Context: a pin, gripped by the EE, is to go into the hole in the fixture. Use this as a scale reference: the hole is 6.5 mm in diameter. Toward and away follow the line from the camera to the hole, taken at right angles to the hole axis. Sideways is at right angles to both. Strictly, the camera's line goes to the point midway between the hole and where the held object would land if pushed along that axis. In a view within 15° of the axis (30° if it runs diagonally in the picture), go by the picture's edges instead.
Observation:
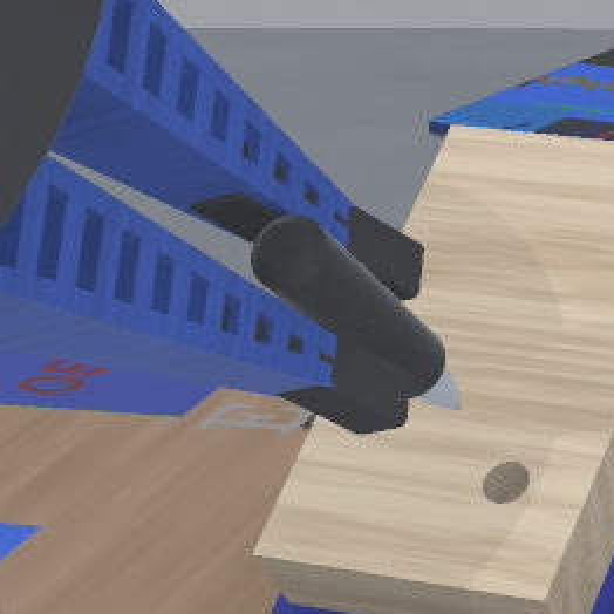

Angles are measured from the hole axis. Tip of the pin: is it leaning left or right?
Right.
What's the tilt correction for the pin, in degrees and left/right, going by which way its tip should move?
8° left
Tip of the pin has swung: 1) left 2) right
2
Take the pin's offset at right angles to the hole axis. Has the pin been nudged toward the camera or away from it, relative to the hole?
Away from it
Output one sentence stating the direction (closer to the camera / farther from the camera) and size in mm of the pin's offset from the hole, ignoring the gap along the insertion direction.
The pin is 5 mm farther from the camera.
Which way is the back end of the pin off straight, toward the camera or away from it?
Toward the camera, by 10°.
